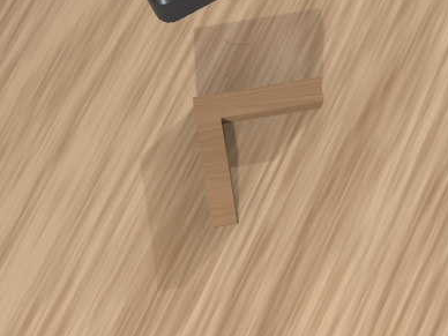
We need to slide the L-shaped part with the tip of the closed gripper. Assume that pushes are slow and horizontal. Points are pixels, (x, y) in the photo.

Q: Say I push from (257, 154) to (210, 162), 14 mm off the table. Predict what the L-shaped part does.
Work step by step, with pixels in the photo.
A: In the photo, it goes mostly left.
The center of mass is at (240, 134).
The push's line passes below the center of mass.
Pushing left, below the center of mass, turns it clockwise.
Answer: It slides, and turns clockwise by about 10° (seen from above).
